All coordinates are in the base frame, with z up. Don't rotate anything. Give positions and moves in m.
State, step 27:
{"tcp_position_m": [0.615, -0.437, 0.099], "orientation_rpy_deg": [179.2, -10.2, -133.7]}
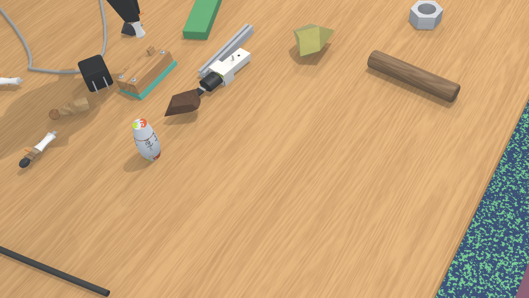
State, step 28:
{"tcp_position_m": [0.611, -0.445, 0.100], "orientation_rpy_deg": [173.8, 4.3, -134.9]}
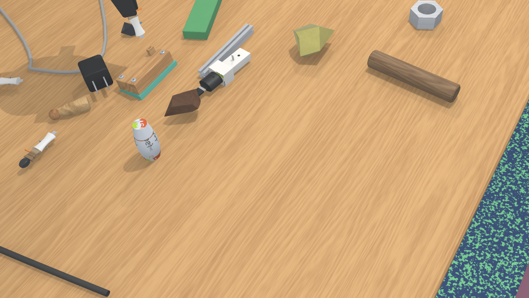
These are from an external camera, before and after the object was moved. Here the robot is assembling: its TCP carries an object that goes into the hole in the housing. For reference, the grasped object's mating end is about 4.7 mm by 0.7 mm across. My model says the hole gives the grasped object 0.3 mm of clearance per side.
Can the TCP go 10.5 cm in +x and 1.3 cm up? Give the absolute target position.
[0.716, -0.445, 0.113]
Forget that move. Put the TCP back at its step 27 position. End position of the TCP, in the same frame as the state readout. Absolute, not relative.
[0.615, -0.437, 0.099]
